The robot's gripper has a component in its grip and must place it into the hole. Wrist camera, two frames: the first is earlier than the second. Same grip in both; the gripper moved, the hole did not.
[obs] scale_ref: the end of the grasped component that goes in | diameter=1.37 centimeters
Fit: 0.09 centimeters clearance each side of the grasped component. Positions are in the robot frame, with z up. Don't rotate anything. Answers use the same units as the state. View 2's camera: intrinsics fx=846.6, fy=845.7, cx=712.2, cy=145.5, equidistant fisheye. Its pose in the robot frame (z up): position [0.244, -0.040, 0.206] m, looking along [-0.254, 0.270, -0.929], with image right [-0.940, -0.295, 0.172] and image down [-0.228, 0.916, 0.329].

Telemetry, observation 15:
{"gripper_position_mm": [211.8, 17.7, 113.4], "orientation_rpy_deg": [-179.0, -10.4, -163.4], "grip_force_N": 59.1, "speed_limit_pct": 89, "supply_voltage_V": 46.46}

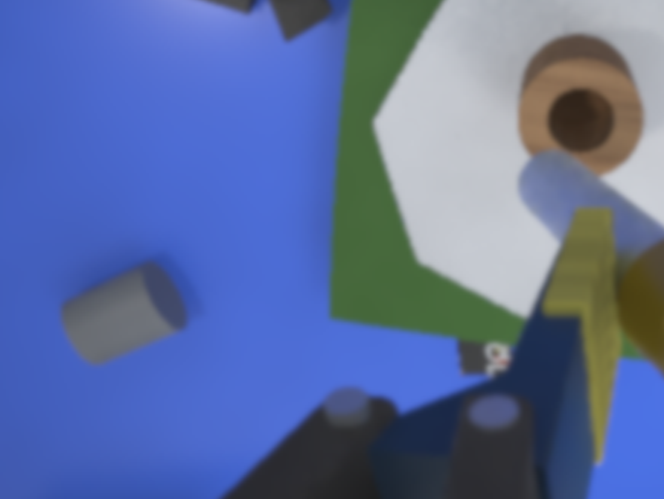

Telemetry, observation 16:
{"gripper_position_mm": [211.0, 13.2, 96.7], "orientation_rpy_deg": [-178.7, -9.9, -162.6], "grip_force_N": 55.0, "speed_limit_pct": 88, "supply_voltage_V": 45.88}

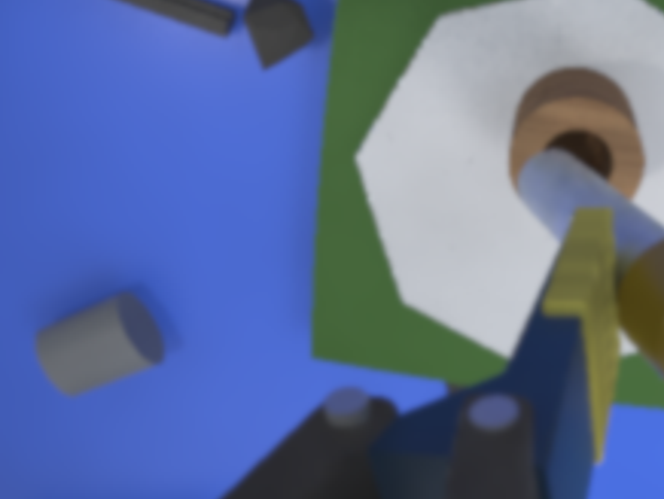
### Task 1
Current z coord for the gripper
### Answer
96.7
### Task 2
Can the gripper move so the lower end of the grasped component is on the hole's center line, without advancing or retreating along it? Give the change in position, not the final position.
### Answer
[-5.5, -1.9, 0.0]
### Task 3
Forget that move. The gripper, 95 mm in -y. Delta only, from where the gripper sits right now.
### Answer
[0.0, -95.0, 0.0]
